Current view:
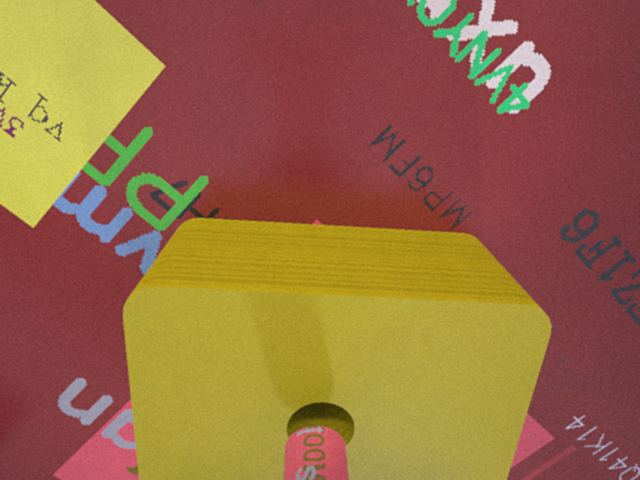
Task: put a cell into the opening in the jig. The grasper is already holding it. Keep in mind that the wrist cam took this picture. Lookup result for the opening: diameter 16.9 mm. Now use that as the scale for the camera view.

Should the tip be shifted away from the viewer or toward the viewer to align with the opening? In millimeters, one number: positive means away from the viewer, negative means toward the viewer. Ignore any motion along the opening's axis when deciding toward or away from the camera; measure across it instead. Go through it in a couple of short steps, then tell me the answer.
Tip at (315, 447), opening at (320, 429)
Gap along the axis ≈ 5.8 mm
Pushed straight in, it lands at (314, 429)
Its miss has a component of 0.3 px toward the viewer
Scale that way ≈ 3.13 px/mm
Offset = 0.3 / 3.13 = 0.1 mm
So: 0.1

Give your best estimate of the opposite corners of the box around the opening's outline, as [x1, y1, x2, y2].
[286, 402, 354, 454]

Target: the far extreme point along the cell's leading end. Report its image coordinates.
(316, 469)

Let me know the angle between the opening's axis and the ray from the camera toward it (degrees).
44

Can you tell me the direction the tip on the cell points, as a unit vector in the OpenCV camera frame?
[-0.03, -0.39, 0.92]
